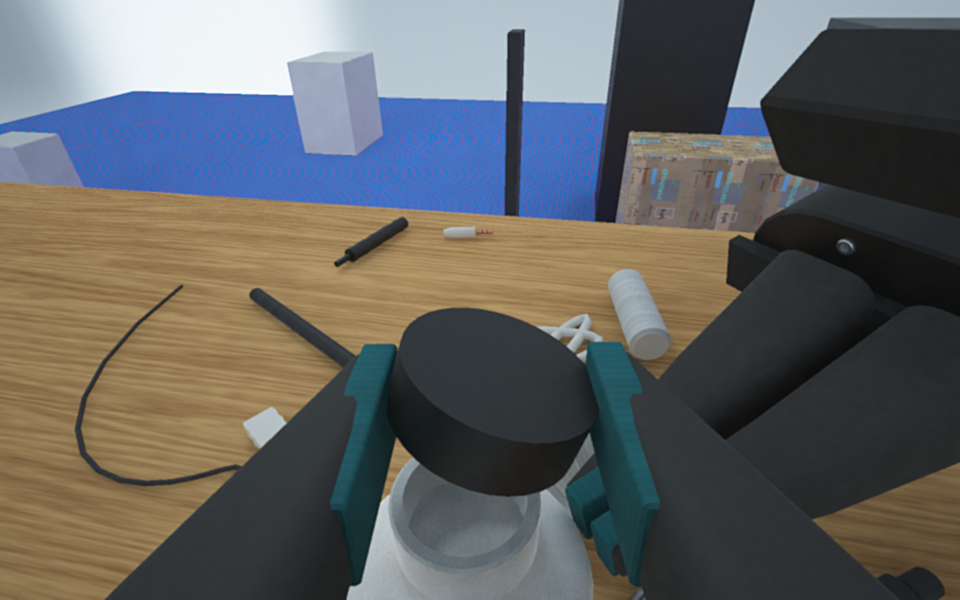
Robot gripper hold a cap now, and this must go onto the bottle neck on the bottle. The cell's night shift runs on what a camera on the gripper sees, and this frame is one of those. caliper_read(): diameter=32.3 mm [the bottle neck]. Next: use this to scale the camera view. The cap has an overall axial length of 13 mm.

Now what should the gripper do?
Tilt the cap's top 17° left and 5° to the near side, pivoting on its lower end. Shift the cap 4 mm left and 5 mm to the near side. Then push it straight on.

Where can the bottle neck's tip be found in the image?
(464, 495)

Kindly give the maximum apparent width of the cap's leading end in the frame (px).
198 px

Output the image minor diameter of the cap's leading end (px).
130 px

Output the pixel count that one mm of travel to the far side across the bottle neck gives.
4.2

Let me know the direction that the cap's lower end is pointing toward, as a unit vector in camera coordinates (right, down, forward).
[-0.29, 0.84, 0.46]

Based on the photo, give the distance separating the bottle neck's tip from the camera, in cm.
11.2 cm

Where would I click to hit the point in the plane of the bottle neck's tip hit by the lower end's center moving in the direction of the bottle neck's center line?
(483, 475)

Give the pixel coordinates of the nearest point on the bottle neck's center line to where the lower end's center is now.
(461, 433)
